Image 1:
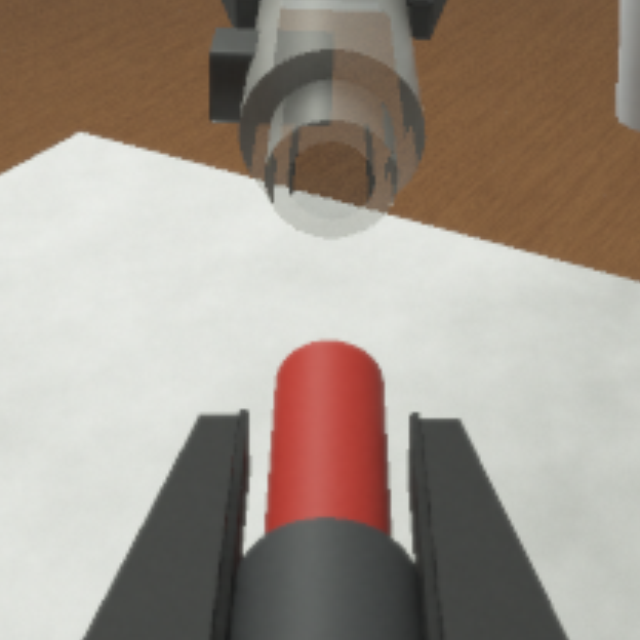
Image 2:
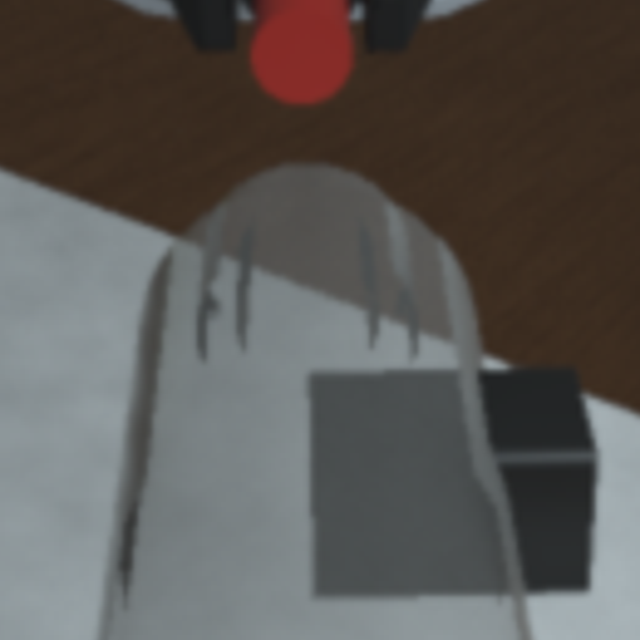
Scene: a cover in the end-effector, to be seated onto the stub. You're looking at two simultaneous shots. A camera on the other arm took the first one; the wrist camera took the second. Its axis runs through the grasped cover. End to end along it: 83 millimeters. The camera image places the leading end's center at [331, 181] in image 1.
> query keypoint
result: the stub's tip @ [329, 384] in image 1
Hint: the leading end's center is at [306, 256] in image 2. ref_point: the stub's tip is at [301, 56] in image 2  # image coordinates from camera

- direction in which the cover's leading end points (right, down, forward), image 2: [0.00, -0.46, 0.89]
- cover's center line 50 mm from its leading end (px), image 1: [332, 60]
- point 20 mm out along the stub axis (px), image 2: [303, 117]
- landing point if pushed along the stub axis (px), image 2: [302, 70]
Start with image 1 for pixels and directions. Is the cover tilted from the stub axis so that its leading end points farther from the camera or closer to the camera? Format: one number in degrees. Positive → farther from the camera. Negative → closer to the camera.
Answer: -1
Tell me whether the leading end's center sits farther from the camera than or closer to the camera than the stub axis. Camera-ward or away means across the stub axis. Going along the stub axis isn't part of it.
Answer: farther
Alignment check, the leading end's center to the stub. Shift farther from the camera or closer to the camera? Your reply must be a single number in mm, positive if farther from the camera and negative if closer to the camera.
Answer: -1.9
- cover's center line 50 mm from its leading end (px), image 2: [311, 549]
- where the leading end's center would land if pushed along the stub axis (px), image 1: [328, 397]
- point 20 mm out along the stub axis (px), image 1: [330, 287]
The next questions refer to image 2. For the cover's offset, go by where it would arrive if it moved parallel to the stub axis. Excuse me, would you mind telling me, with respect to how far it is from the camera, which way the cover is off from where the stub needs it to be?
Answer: Too far from the camera
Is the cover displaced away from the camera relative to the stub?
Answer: Yes
